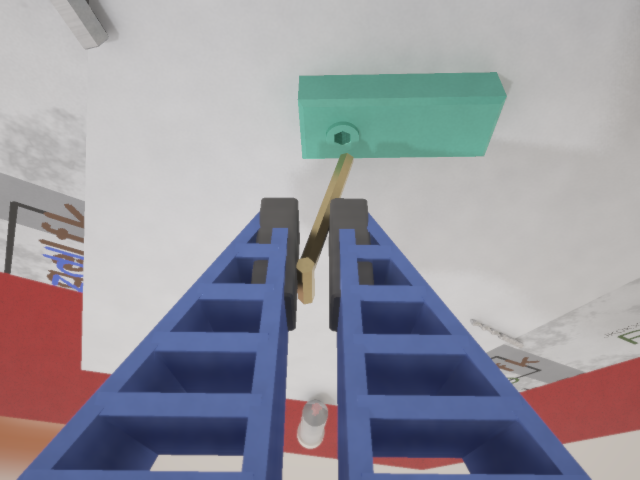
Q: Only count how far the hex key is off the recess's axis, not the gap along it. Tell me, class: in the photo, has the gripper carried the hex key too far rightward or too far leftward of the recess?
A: It has carried it too far rightward.
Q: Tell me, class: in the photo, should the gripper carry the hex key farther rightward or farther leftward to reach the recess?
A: It should carry it farther leftward.
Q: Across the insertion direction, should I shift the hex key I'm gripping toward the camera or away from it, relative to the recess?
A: I should shift it toward the camera.
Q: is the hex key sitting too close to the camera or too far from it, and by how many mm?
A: too far from the camera, 0.6 mm
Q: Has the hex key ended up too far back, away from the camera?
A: Yes
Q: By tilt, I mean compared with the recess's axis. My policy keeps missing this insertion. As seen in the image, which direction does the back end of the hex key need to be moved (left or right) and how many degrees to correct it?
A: Right, 16 degrees
